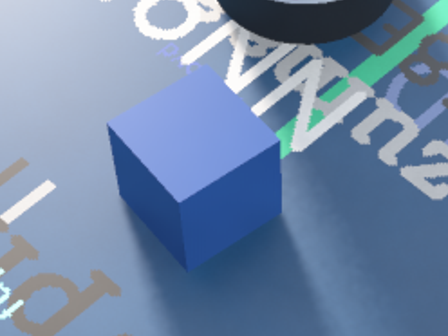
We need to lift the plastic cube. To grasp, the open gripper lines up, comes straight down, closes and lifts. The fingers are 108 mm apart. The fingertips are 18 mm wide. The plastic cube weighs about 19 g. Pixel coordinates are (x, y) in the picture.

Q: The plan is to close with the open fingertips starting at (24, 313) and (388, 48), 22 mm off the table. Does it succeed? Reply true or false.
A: true
